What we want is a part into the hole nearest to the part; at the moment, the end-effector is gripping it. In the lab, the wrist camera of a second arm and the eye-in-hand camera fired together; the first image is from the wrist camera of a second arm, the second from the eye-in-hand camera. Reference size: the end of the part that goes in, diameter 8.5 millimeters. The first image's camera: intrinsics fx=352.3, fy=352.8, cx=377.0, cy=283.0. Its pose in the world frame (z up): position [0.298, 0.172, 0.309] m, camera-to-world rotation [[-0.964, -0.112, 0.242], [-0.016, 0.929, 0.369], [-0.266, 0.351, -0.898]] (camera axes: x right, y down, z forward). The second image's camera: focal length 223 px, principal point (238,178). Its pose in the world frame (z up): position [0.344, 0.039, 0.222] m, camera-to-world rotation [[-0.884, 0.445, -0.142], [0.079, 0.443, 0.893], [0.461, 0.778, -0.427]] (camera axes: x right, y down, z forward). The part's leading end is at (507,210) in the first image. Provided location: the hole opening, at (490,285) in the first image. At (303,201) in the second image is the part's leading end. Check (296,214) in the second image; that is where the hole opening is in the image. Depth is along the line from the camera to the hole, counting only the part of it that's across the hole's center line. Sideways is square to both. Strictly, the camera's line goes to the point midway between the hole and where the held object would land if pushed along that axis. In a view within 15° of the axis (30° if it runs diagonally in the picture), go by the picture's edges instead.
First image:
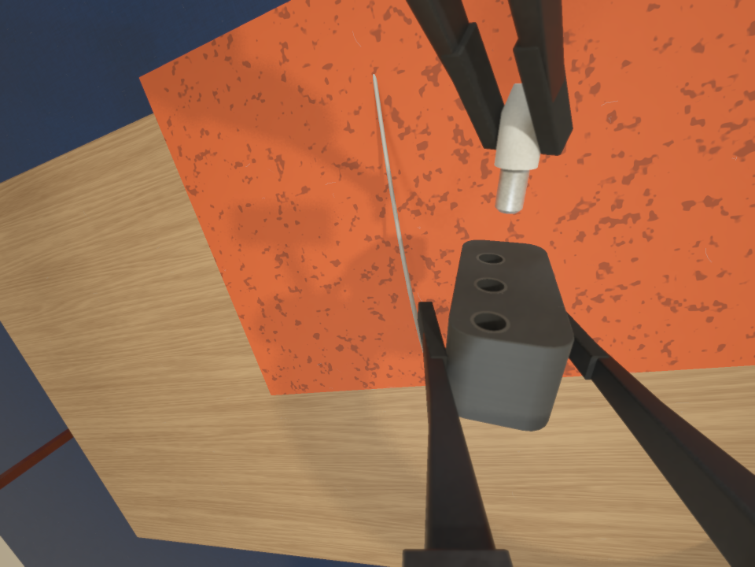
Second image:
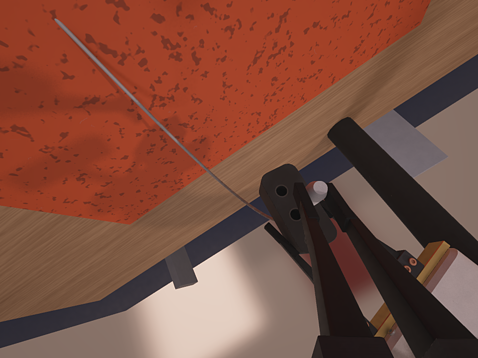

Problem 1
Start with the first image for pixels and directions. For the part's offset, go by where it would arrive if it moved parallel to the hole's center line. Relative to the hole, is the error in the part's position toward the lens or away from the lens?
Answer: Away from the lens

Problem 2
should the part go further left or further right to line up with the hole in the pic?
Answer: further left

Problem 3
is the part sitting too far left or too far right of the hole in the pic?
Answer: too far right

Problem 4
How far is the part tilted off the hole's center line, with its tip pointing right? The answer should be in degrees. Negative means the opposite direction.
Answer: 0
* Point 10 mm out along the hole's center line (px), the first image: (494,259)
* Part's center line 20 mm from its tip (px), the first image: (519,144)
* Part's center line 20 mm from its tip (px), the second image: (312,194)
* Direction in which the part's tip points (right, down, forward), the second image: [0.01, 0.33, 0.95]
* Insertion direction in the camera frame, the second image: [0.02, 0.34, 0.94]
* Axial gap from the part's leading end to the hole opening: 25.5 mm
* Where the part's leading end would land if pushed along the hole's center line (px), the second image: (295,209)
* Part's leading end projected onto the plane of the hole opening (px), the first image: (496,281)

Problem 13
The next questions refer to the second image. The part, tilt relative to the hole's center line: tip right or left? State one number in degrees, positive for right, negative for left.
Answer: -1
